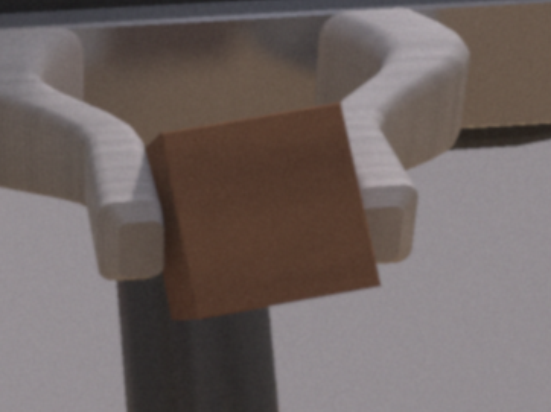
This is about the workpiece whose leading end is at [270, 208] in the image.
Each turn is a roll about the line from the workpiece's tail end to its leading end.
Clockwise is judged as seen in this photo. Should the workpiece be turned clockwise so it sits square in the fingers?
Yes

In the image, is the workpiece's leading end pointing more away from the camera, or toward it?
Toward

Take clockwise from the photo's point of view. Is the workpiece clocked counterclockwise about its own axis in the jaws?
Yes
